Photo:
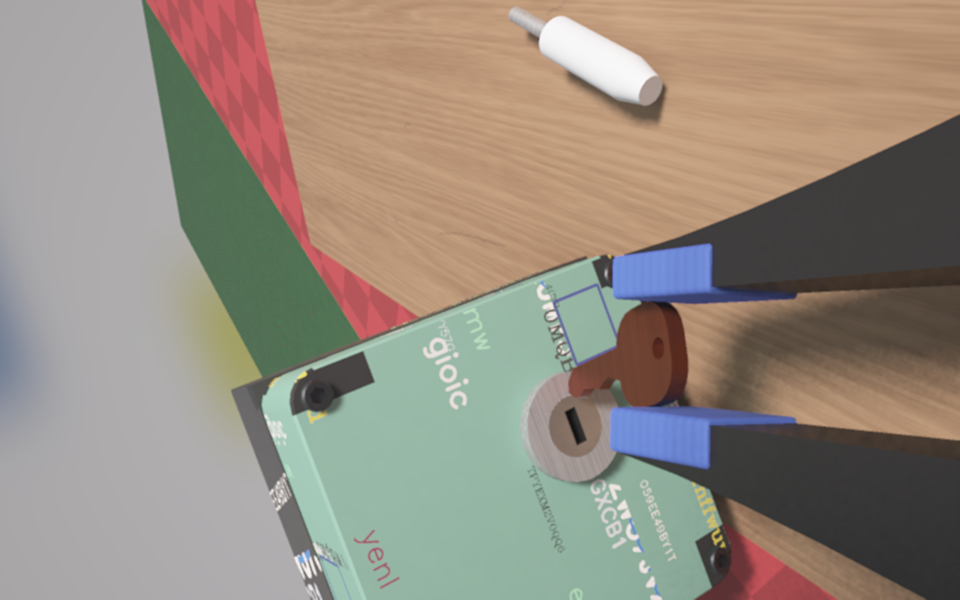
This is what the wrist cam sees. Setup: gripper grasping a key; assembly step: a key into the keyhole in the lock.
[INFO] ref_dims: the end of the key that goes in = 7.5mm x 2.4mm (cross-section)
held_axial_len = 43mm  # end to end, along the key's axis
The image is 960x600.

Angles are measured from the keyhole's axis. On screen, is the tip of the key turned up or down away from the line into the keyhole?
down
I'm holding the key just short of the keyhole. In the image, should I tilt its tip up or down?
Up
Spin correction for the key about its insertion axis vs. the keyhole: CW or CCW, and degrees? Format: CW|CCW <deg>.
CCW 22
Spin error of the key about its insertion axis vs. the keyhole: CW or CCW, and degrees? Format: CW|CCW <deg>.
CW 22
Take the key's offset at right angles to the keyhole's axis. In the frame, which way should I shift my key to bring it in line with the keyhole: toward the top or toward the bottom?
bottom
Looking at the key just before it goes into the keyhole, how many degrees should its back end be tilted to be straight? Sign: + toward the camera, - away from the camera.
-5°
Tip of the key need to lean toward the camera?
Yes
